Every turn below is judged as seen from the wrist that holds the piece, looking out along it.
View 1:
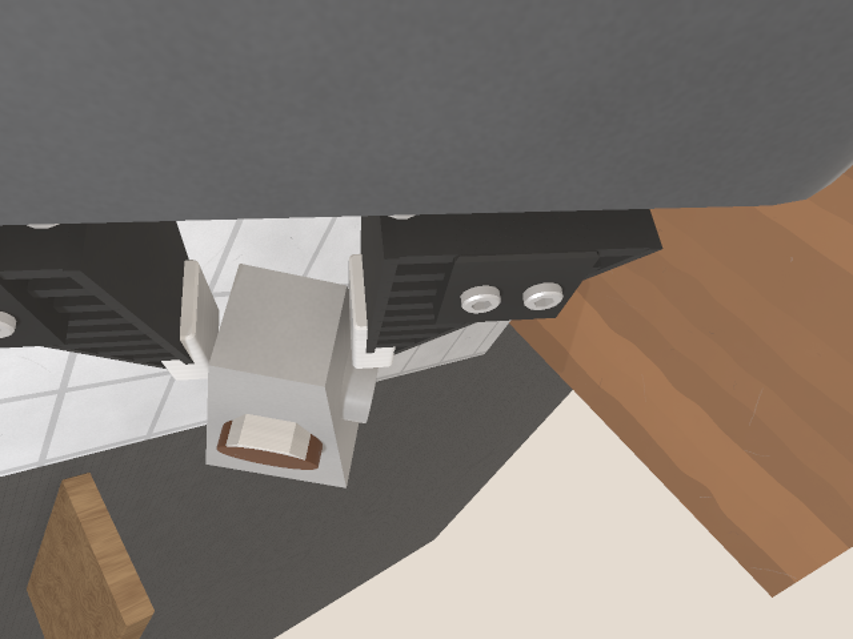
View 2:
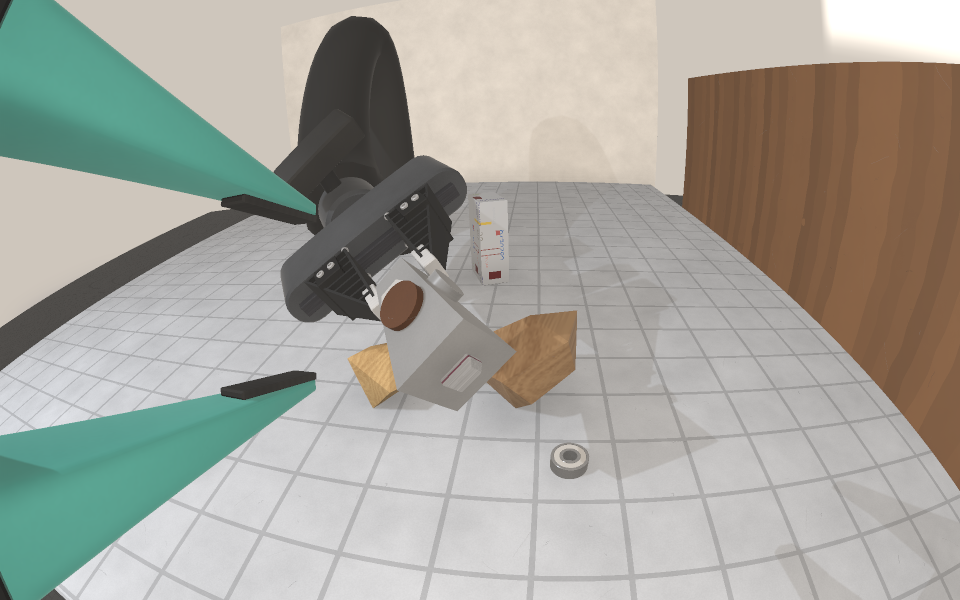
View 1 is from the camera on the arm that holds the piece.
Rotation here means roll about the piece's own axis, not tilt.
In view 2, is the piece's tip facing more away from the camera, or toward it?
Toward
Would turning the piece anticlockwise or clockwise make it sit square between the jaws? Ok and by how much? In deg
Anticlockwise, 14°
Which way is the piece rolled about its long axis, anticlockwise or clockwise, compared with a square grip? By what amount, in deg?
Clockwise, 14°
